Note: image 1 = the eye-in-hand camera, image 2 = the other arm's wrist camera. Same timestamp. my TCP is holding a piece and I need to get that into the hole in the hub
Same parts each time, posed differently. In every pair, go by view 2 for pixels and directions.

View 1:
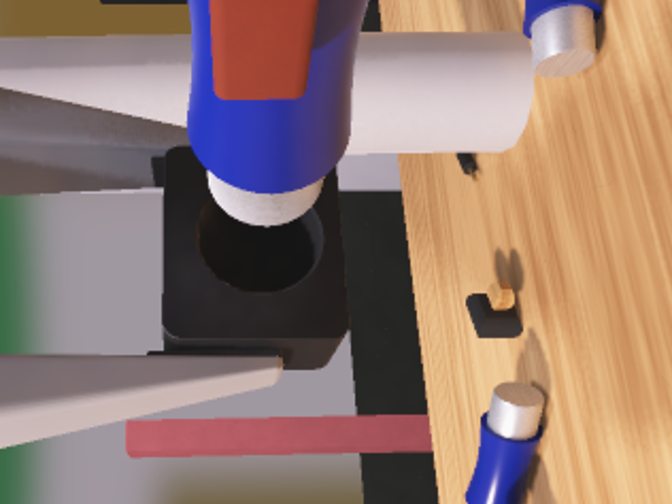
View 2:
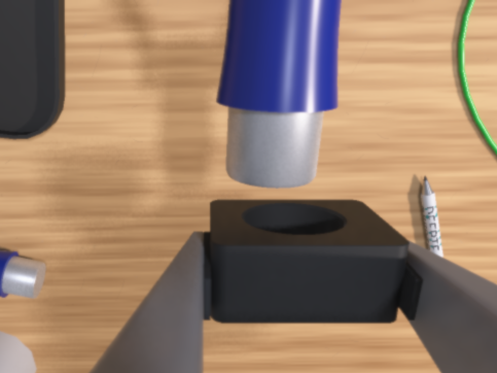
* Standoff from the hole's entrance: 13 mm

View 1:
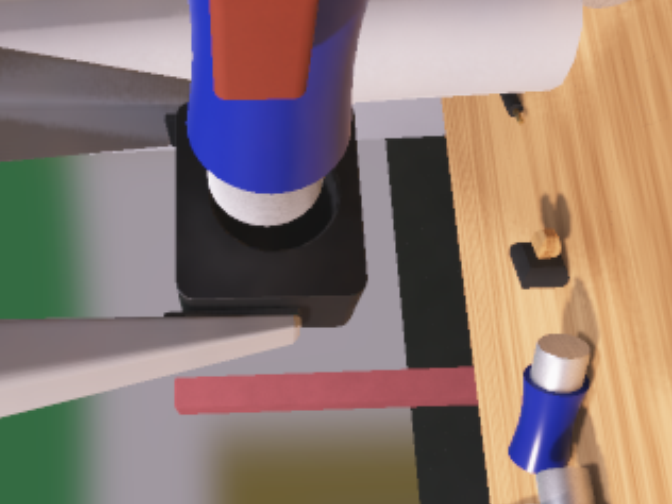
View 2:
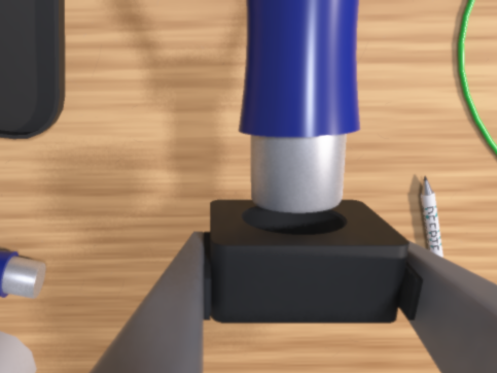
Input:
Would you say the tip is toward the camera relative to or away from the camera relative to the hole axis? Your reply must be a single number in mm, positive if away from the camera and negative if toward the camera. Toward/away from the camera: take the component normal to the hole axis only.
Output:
-2
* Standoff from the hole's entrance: 6 mm

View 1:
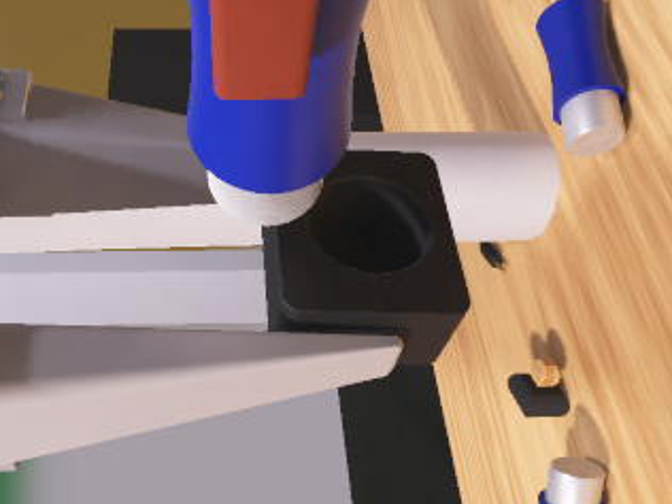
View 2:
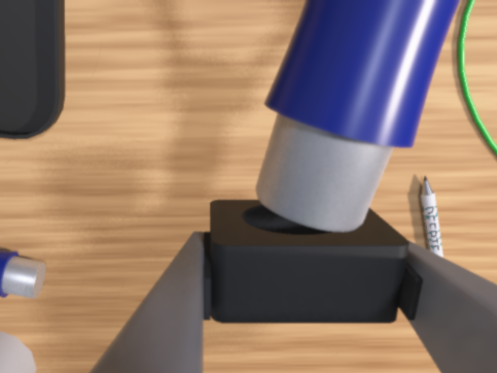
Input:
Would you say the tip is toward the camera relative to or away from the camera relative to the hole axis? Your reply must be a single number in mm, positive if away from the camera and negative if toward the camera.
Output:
-27
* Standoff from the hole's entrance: 11 mm

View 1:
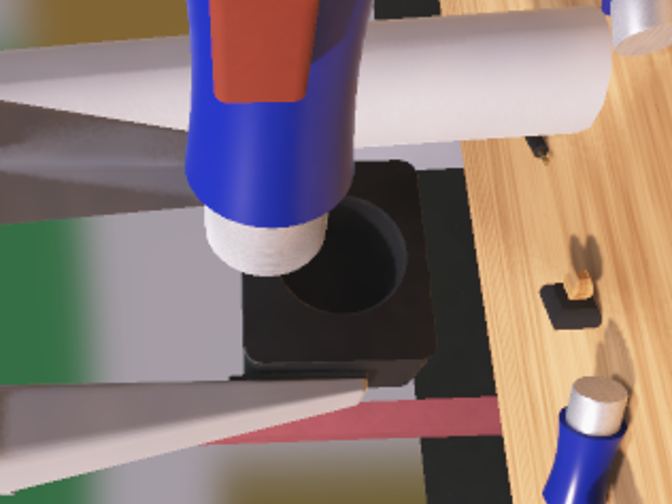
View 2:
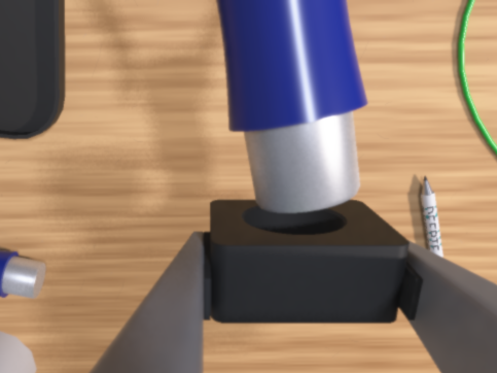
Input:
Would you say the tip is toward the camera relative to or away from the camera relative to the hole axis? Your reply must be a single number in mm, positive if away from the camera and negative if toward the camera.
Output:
-18
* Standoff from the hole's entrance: 11 mm

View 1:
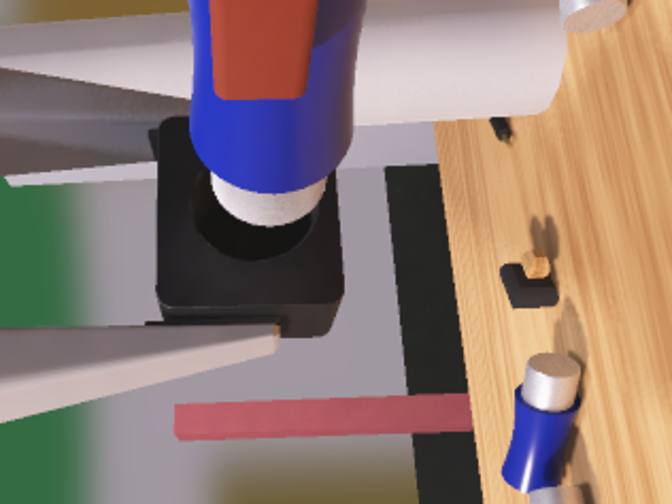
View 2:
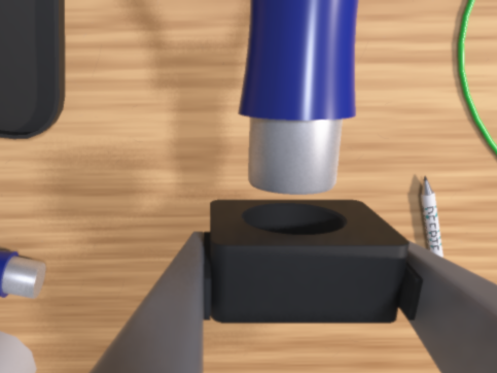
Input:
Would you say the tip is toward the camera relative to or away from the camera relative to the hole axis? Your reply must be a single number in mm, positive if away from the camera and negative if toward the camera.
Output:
3
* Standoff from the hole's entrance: 10 mm

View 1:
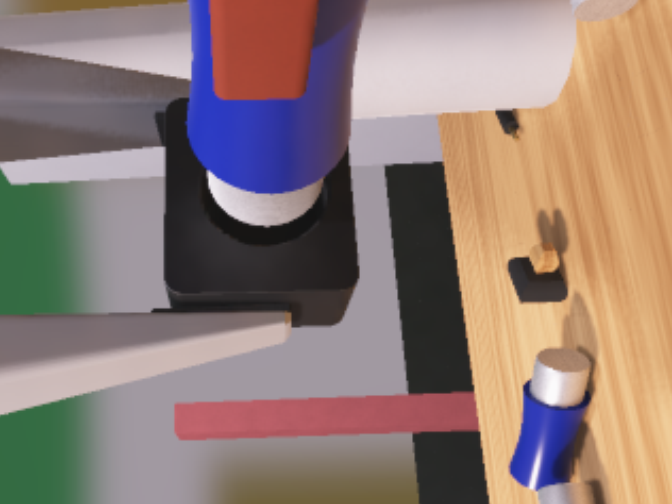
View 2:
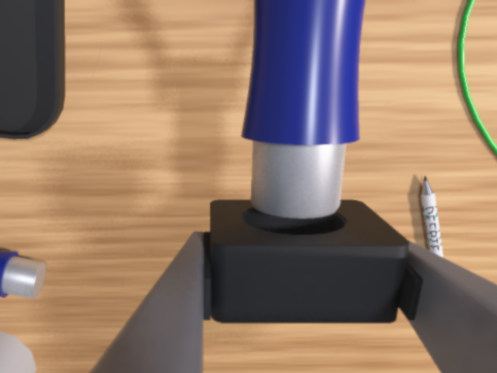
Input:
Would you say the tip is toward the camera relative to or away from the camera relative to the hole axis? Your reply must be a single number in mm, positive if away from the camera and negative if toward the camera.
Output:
0
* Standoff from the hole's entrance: 4 mm
